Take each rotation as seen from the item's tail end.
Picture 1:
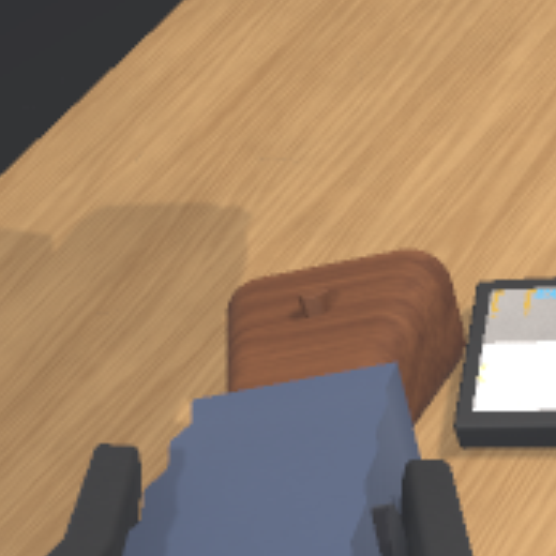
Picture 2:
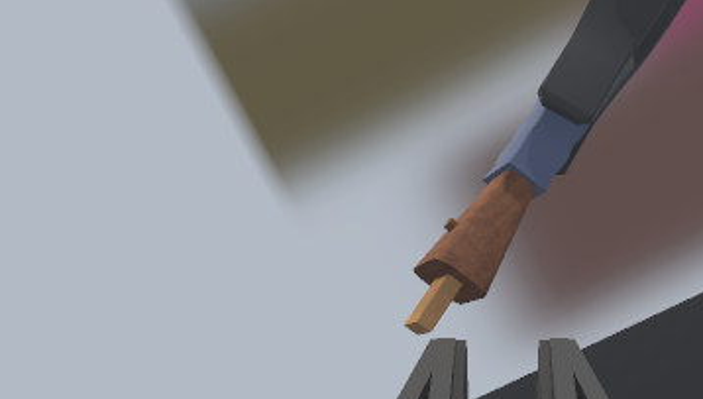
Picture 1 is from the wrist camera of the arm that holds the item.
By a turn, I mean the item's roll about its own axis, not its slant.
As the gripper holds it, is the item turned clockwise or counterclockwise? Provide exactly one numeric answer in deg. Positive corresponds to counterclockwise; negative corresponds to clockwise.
17

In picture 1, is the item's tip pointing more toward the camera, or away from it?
Away
